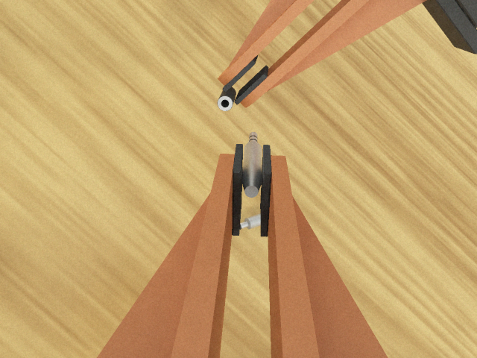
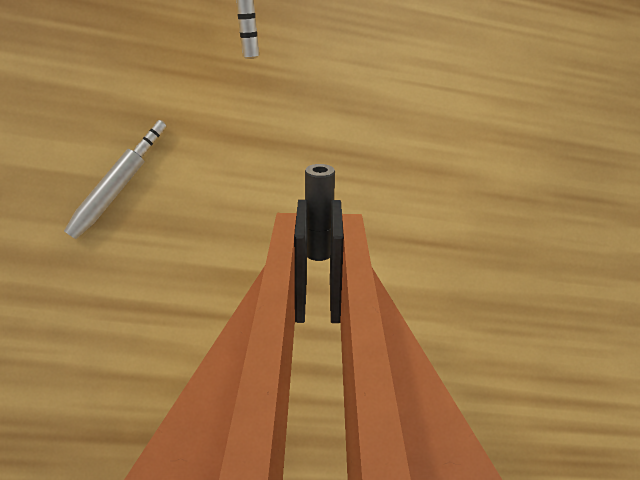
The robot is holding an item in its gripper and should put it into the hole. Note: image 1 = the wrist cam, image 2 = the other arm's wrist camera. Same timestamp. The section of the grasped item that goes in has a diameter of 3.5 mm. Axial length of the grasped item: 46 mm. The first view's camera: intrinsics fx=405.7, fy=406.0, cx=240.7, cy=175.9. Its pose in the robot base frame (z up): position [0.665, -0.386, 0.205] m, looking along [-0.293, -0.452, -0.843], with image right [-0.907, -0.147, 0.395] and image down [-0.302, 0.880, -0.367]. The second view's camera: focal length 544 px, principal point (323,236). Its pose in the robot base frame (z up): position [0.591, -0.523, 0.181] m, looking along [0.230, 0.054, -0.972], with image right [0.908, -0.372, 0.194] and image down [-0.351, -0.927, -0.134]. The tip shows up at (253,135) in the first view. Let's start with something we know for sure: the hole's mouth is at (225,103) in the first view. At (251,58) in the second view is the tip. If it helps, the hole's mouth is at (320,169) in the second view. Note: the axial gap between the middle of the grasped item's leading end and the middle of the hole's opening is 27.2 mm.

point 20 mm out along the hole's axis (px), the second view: (321,86)
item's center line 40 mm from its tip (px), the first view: (251,182)
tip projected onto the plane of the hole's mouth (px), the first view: (254,118)
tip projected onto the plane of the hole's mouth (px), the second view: (257,177)
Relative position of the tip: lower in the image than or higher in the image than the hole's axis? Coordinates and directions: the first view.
lower
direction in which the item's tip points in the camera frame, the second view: [0.06, 0.88, 0.46]
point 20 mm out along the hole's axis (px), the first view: (220,114)
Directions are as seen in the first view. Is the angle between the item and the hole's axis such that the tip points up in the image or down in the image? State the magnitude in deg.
up, 5 deg
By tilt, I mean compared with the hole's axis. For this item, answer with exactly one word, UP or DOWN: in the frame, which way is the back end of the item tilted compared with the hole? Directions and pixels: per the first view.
DOWN
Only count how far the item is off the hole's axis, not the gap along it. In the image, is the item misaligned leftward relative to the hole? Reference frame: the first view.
No
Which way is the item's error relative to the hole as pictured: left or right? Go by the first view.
Right
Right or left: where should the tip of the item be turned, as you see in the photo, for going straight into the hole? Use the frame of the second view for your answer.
left
